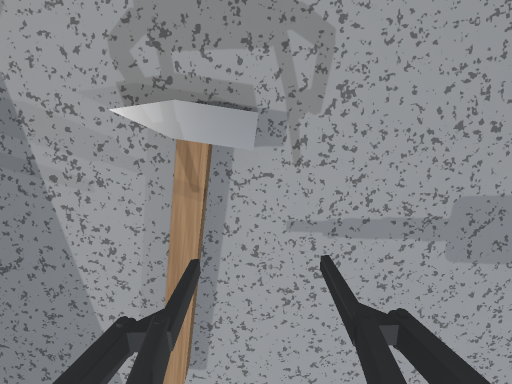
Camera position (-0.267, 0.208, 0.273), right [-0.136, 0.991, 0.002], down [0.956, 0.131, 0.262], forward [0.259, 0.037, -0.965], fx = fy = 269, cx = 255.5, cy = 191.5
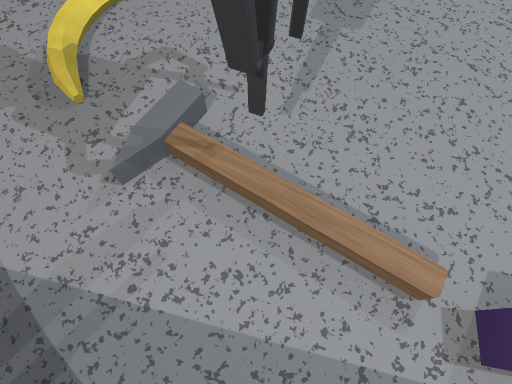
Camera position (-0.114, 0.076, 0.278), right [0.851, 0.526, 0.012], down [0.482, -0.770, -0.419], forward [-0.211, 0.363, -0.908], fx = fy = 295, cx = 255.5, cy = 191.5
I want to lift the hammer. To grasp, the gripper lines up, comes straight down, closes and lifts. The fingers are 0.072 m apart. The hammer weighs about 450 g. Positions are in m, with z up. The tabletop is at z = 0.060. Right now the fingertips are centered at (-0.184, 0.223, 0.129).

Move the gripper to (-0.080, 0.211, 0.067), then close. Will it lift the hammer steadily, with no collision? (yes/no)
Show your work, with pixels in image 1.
Open fingertips: (191, 329) and (269, 327)
Their height above the table: 0.007 m
Way in: a finger hits the hammer at (183, 344).
Answer: no

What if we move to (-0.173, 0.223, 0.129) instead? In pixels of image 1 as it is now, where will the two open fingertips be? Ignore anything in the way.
(198, 283) and (316, 279)

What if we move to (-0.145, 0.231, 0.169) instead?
(194, 381) and (340, 377)
